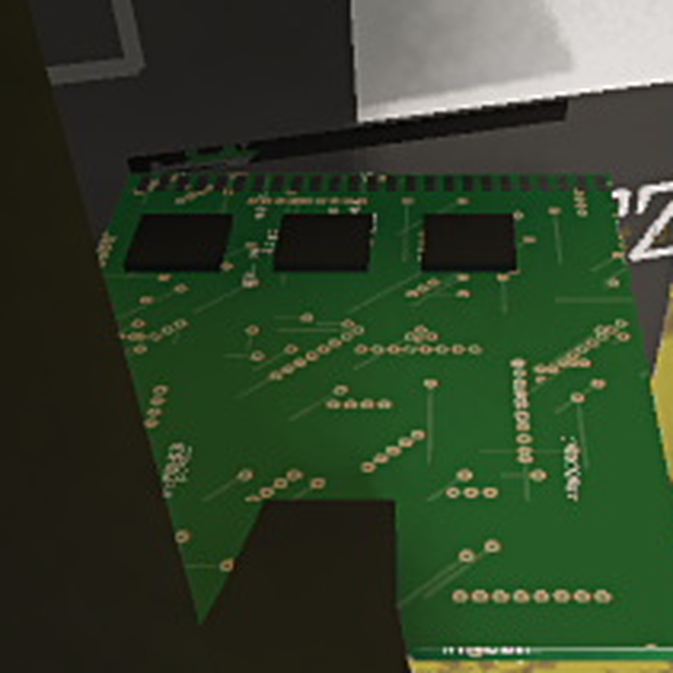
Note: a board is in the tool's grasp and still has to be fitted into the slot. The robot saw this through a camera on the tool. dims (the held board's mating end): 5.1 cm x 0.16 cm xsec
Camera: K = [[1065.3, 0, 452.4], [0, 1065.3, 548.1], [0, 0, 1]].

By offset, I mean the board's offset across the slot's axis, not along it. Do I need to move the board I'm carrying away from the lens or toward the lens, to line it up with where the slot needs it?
I need to move it away from the lens.
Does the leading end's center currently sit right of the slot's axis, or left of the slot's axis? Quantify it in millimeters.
left, 0.4 mm
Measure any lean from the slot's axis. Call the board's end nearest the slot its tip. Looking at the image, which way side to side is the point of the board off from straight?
Right
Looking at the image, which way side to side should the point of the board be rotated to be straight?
Left
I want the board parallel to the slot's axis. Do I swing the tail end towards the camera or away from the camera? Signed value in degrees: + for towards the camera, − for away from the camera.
-8
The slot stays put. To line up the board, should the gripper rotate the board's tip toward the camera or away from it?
Rotate the tip 8° toward the camera.
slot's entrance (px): [356, 138]
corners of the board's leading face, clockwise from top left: [135, 173], [602, 173], [601, 187], [138, 187]
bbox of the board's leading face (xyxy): [135, 173, 602, 187]
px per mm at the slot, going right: 8.6
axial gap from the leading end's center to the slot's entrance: 13.2 mm
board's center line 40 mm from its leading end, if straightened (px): [472, 434]
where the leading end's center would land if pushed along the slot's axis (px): [344, 118]
